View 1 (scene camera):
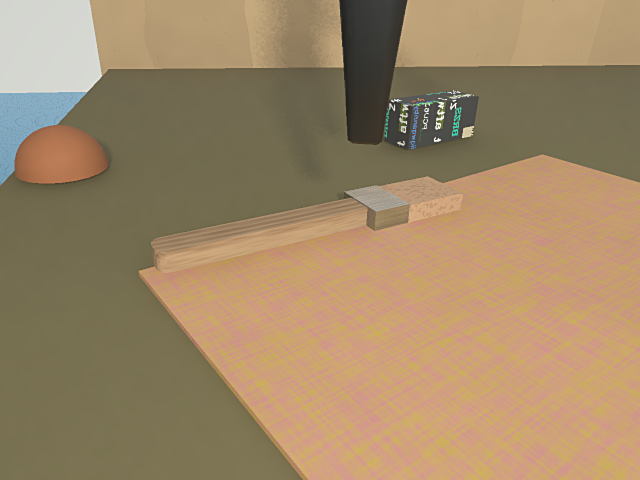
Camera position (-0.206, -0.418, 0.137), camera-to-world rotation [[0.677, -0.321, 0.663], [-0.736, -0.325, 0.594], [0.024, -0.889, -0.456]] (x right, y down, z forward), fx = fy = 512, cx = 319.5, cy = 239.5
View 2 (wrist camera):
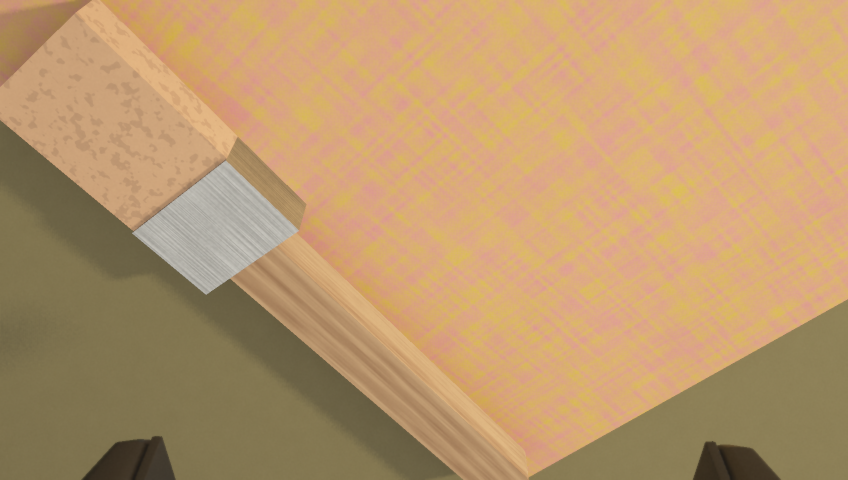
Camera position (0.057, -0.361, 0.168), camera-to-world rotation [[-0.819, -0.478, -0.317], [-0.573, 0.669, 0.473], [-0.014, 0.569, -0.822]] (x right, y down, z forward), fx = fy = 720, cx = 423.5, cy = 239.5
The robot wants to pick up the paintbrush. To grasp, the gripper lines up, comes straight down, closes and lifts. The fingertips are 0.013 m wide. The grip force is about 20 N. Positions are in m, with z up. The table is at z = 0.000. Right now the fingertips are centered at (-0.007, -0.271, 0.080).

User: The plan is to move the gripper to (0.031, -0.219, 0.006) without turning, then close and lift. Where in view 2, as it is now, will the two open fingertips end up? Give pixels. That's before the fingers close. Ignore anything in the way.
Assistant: (54, 291) and (394, 293)

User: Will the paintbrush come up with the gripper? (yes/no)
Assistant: yes
